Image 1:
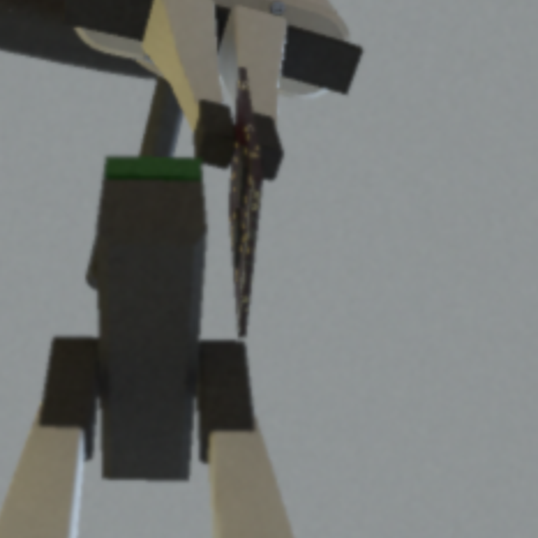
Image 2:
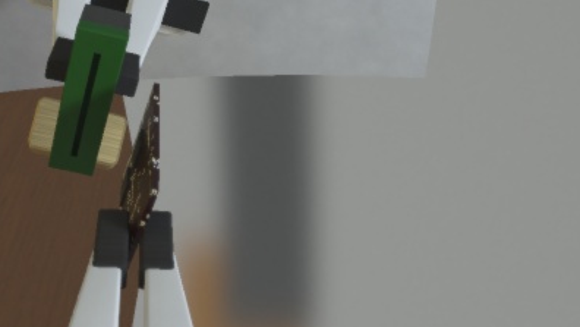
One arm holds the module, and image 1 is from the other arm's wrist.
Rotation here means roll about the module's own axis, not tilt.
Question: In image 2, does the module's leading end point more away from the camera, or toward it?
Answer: Away

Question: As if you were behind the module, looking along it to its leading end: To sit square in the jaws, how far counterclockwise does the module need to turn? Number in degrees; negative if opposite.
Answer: +13.2
